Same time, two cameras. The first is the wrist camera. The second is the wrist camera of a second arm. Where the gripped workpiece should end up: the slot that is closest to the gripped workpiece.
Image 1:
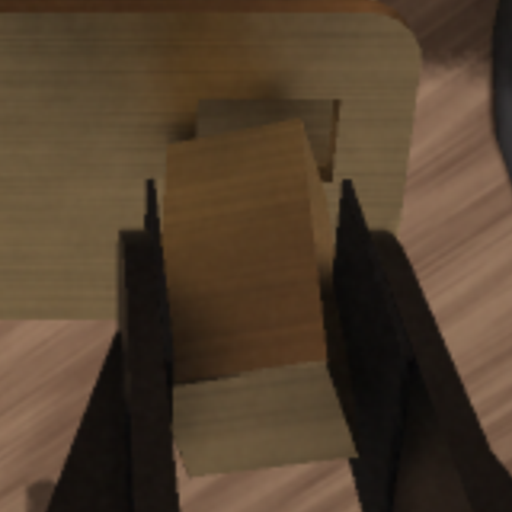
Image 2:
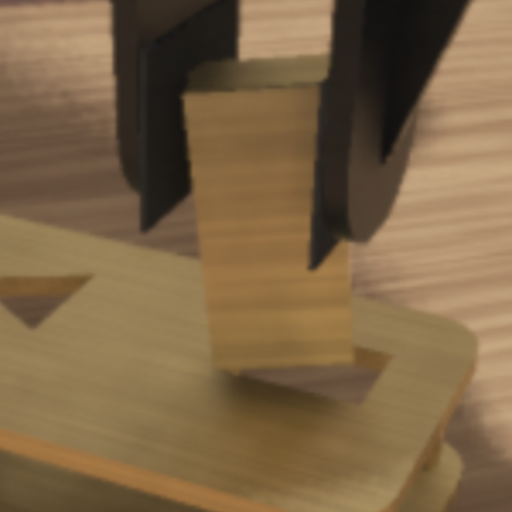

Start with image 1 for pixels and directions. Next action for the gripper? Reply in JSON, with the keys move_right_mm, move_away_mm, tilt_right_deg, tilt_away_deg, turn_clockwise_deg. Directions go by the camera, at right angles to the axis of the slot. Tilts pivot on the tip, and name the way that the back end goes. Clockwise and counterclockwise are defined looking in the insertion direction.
{"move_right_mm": 2.8, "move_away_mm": -1.0, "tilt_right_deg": 7, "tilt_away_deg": 3, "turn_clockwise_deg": 20}

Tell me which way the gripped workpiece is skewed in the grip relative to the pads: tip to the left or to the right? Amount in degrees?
right, 8°

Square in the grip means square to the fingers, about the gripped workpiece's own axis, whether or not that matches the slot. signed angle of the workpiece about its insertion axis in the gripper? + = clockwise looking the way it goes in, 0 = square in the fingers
-19°

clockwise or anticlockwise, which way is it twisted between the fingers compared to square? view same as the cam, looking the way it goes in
anticlockwise

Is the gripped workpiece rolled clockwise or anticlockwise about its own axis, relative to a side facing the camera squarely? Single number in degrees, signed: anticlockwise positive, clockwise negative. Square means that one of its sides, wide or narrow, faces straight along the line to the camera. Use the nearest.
+15
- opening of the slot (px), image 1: x=266, y=141
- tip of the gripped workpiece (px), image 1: x=246, y=169
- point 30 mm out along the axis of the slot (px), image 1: x=328, y=380
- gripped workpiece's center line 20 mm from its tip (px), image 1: x=252, y=317
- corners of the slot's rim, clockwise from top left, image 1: x=197, y=99, x=340, y=99, x=332, y=182, x=193, y=182
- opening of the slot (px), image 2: x=310, y=362
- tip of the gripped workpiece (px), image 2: x=285, y=345
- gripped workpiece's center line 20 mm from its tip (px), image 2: x=270, y=173
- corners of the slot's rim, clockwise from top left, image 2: x=263, y=323, x=394, y=355, x=360, y=405, x=224, y=370
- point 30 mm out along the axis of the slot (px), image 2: x=327, y=106
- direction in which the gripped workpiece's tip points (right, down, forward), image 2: [0.09, 0.89, 0.45]
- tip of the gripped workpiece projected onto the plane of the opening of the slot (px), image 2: x=283, y=364
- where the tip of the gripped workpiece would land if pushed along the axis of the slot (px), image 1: x=243, y=153

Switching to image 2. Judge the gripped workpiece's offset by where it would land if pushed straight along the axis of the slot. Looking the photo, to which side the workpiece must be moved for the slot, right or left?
Right

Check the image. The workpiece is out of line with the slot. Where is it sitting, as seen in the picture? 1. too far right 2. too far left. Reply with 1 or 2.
2
